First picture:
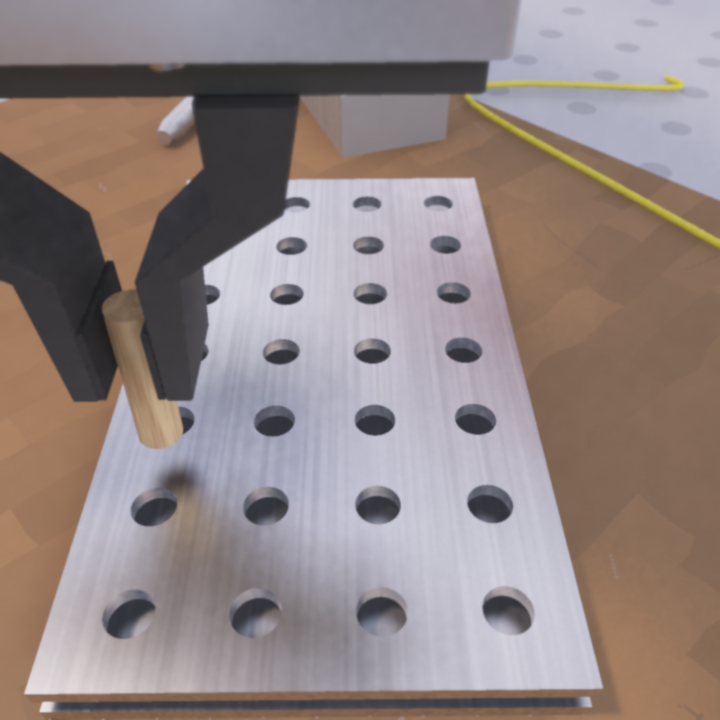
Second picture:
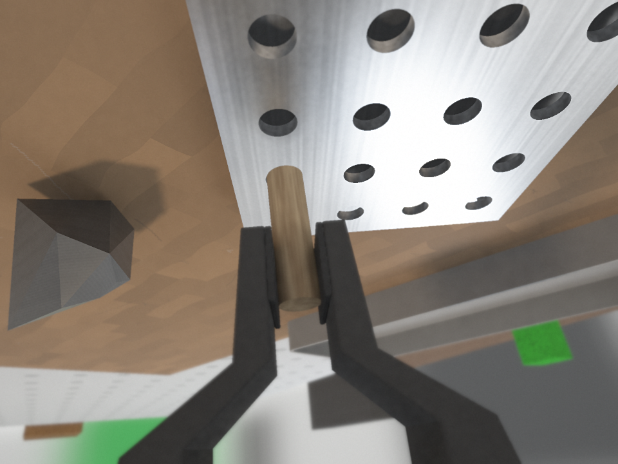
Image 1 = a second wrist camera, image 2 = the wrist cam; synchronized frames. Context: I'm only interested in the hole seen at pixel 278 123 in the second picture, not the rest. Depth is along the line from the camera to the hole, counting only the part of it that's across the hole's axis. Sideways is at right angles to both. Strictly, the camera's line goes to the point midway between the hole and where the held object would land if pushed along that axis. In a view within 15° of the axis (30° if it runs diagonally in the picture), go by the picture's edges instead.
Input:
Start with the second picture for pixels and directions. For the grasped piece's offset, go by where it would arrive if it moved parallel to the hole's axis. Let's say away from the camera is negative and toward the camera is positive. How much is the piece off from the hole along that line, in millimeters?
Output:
-9.6 mm
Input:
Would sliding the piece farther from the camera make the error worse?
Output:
Yes
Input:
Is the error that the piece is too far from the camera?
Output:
Yes
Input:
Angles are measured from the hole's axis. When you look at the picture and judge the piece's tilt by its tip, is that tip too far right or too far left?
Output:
The tip is too far left.
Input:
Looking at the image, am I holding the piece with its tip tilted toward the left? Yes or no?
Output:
Yes
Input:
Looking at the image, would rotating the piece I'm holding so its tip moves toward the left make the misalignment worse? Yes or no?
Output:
Yes
